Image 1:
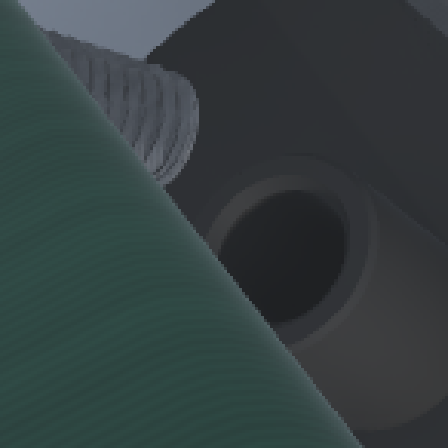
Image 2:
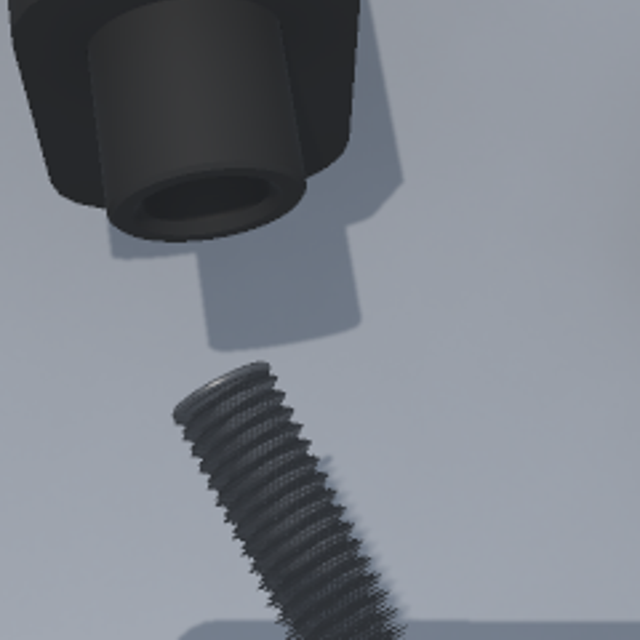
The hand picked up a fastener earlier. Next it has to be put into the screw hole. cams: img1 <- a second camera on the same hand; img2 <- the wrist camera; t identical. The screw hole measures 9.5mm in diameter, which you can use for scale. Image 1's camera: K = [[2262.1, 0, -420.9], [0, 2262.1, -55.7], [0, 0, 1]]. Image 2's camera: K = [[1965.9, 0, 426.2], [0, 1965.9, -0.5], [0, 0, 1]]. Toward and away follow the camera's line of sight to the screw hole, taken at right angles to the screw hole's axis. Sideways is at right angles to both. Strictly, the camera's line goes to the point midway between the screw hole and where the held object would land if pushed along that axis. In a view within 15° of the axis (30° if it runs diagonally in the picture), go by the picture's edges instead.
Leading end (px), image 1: (162, 133)
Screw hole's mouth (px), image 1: (273, 251)
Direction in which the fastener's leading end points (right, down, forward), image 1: [0.90, 0.29, 0.32]
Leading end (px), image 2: (219, 387)
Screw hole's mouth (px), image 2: (208, 206)
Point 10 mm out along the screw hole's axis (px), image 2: (227, 338)
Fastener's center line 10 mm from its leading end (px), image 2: (285, 515)
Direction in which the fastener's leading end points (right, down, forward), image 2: [-0.48, -0.82, 0.30]
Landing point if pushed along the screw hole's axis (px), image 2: (196, 221)
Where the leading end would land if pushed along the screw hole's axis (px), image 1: (270, 213)
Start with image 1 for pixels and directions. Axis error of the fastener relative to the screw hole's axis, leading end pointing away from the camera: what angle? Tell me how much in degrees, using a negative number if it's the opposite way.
-12
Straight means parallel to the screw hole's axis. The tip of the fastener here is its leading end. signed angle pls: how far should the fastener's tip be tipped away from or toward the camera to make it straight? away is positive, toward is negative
+12°
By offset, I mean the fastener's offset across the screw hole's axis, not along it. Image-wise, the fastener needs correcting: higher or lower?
Lower
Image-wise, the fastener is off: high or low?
High
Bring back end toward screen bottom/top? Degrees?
Toward screen top, 16°
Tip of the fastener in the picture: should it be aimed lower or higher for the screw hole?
lower
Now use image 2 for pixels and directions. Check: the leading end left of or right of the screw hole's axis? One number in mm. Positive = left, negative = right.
+1
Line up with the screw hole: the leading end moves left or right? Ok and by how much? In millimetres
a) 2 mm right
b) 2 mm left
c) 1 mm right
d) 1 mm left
c
